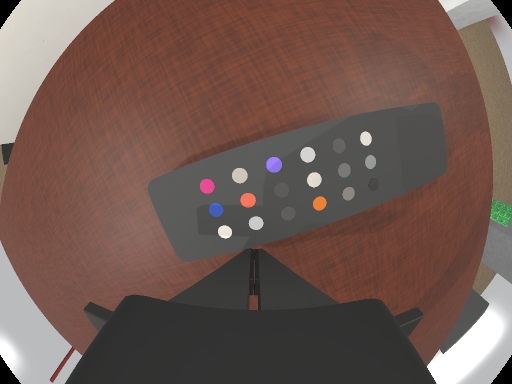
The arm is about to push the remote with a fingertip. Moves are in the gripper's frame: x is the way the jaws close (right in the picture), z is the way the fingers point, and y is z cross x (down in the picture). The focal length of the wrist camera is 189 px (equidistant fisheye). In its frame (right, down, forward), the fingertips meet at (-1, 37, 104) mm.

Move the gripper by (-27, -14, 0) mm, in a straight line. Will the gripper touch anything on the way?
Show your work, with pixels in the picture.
Path of the gripper's tip: (254, 256) to (206, 232)
Height above the table: 11 mm to 11 mm
After 3 mm, a finger hits the remote at (235, 250).
Answer: Yes
